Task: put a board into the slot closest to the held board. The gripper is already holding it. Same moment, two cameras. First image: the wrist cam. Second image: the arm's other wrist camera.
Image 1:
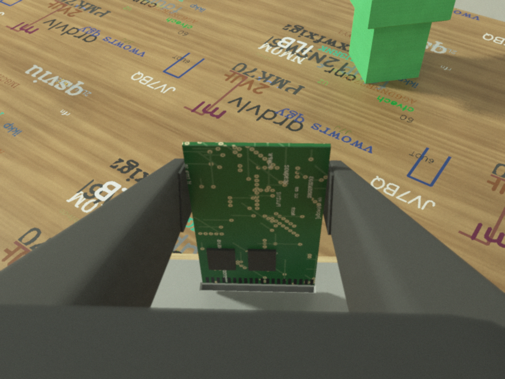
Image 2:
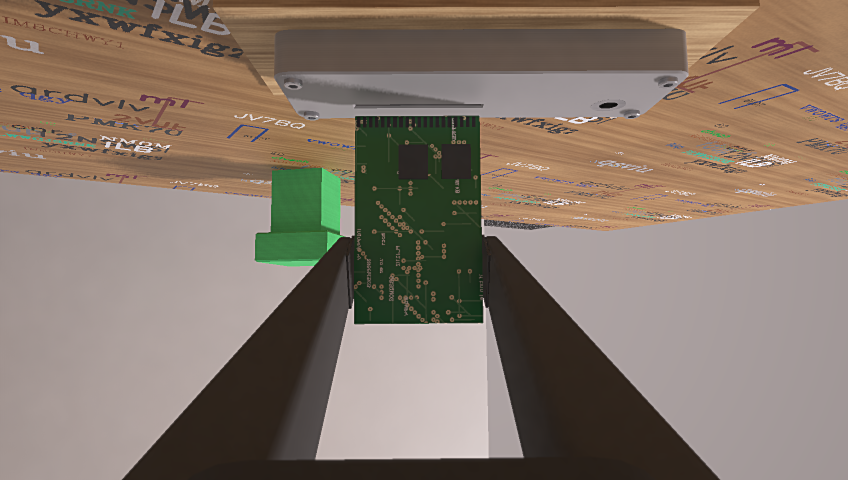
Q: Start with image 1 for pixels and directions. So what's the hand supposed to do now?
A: It's lined up and straight, so guide it straight in.
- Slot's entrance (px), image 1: (257, 287)
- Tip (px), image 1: (258, 282)
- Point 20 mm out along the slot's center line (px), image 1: (257, 255)
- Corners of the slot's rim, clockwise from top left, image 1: (201, 283), (314, 285), (314, 291), (201, 289)
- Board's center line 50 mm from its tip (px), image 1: (256, 189)
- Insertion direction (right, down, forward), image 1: [0.02, 0.69, 0.73]
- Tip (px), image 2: (417, 116)
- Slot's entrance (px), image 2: (418, 106)
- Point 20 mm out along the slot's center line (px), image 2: (418, 164)
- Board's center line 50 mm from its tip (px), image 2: (418, 266)
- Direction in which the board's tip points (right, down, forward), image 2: [-0.01, -0.99, 0.11]
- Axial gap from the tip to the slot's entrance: 3.6 mm
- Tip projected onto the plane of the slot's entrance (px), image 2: (417, 106)
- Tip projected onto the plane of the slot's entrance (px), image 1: (258, 287)

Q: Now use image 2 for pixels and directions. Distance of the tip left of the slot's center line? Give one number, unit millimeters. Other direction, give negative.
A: 0.3
